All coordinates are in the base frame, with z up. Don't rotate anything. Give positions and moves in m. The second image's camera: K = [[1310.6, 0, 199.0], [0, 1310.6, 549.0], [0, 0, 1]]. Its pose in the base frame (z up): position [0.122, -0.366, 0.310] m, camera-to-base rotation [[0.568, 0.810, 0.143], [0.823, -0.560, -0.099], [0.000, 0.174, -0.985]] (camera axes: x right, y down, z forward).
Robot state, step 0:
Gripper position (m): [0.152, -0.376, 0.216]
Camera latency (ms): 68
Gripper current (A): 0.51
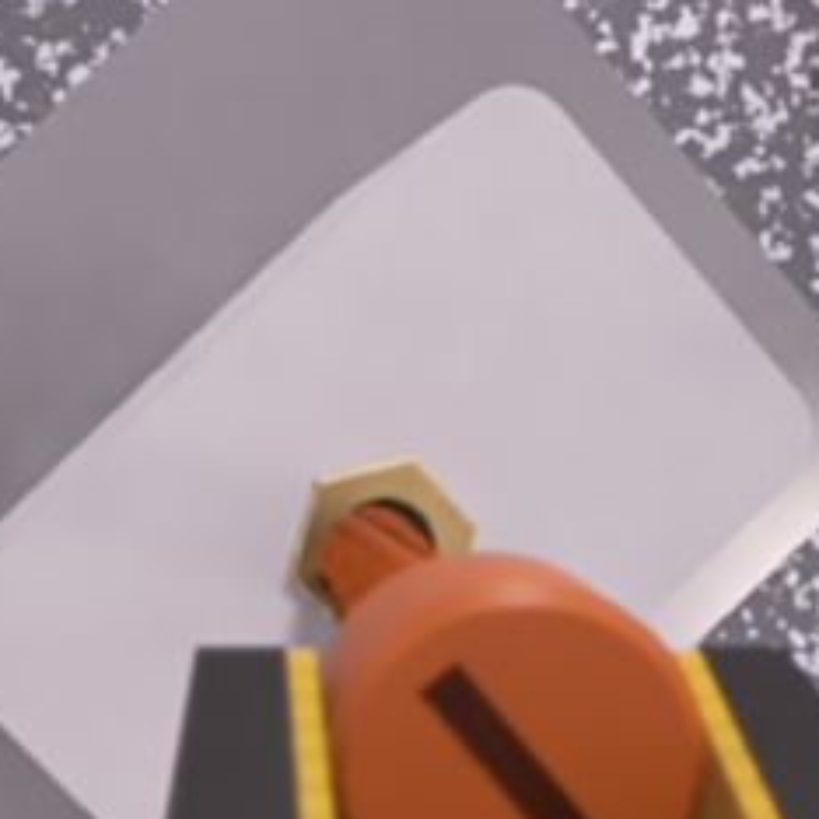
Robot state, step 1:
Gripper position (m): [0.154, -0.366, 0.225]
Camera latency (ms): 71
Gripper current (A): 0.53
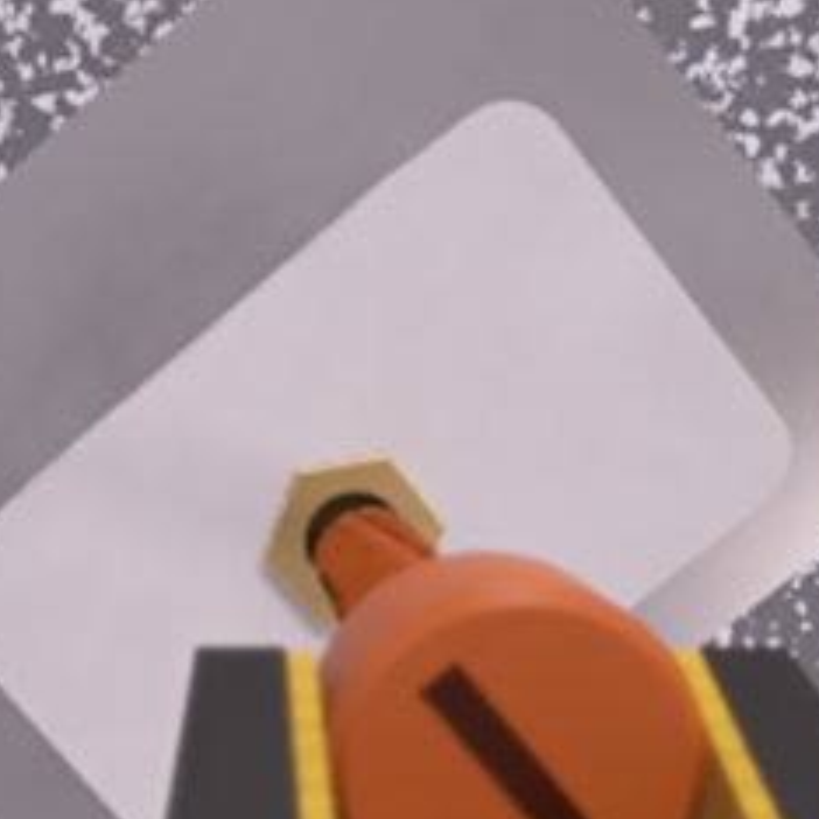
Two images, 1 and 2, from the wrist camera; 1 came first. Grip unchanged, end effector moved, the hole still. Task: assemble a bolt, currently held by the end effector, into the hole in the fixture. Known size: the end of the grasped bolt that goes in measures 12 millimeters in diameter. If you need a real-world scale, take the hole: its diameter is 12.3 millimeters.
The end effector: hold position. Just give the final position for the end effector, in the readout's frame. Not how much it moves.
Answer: [0.154, -0.366, 0.225]
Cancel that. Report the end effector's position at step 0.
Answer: [0.152, -0.376, 0.216]
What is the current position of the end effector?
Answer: [0.154, -0.366, 0.225]
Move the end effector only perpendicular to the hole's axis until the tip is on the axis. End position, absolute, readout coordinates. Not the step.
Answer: [0.154, -0.366, 0.225]
